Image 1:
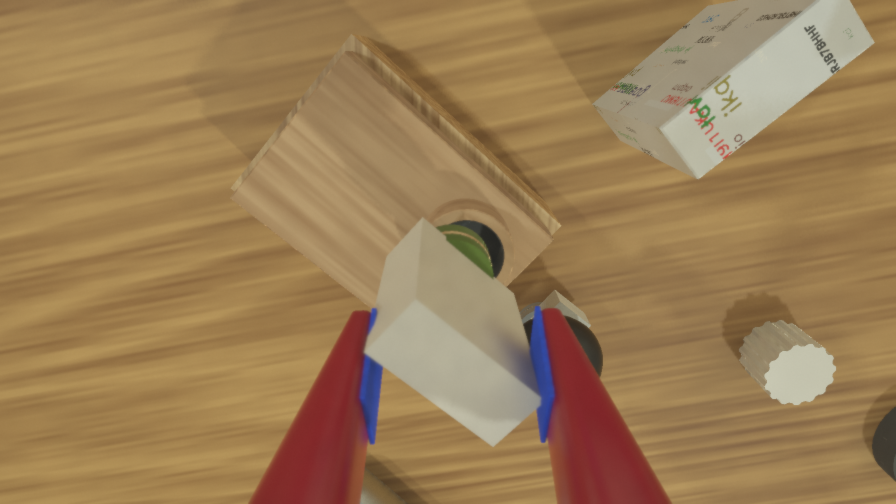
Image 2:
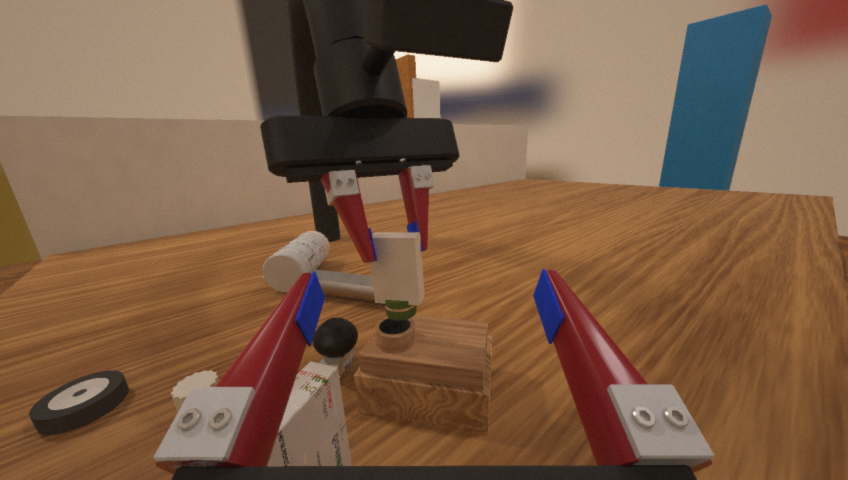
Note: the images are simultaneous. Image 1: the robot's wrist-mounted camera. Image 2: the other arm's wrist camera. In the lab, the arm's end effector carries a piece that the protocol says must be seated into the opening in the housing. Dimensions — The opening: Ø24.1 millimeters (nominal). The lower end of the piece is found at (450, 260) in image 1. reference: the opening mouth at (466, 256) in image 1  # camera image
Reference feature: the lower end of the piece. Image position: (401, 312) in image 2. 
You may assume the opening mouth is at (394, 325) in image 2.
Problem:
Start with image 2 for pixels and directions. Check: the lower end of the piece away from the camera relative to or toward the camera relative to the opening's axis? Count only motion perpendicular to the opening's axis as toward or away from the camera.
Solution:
toward

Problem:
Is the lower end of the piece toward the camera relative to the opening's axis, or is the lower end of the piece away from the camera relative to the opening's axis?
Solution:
toward

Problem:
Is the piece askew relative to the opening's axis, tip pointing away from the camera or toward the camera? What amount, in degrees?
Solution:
toward, 1°

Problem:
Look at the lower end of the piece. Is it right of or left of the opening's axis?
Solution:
right

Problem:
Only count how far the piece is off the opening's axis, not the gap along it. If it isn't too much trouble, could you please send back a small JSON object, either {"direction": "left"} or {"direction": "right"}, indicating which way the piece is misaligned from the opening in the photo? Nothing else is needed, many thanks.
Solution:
{"direction": "right"}
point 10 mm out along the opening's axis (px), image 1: (467, 267)
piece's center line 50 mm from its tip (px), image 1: (454, 344)
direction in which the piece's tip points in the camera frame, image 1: [-0.02, -0.36, 0.93]
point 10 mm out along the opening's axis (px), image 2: (393, 314)
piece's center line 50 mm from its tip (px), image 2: (395, 252)
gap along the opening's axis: 10.8 mm
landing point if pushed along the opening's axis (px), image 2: (402, 325)
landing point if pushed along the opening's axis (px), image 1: (450, 248)
